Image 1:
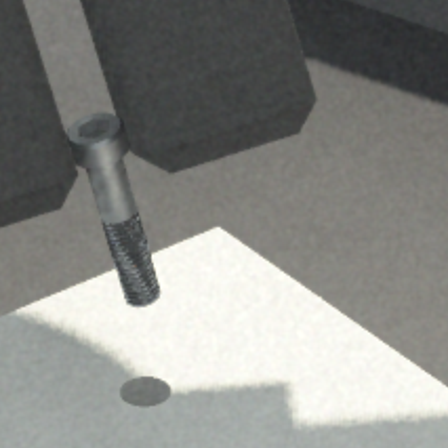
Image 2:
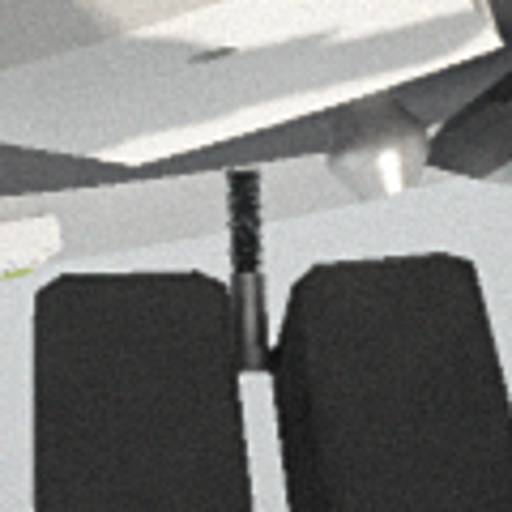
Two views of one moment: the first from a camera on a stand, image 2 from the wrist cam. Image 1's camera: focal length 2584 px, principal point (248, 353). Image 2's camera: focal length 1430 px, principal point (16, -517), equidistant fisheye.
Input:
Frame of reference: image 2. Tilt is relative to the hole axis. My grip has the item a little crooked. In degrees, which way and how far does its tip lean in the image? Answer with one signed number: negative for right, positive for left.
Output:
-11.7°
